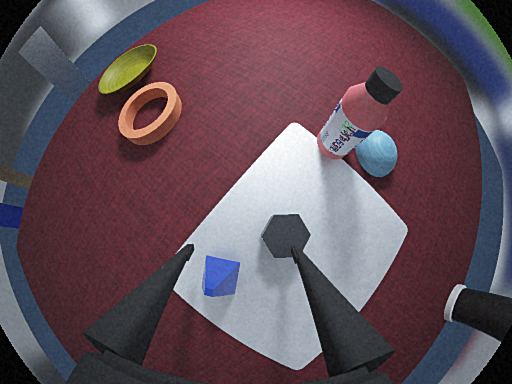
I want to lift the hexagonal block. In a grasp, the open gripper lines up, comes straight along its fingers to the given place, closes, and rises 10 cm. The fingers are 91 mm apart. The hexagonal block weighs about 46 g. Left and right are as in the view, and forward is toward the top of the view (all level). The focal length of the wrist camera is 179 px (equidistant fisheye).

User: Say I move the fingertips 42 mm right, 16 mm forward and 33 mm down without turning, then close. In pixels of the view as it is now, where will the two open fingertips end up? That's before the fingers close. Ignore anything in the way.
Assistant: [240, 230] and [320, 229]

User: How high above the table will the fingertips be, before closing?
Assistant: 7 mm

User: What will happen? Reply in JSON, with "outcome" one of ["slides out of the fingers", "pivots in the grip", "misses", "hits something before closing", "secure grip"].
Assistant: {"outcome": "secure grip"}

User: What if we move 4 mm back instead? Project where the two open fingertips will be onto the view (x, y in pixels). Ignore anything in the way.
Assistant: [194, 250] and [291, 252]

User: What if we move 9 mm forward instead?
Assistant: [194, 237] and [291, 239]

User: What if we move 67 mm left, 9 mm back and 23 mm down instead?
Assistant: [148, 247] and [222, 254]
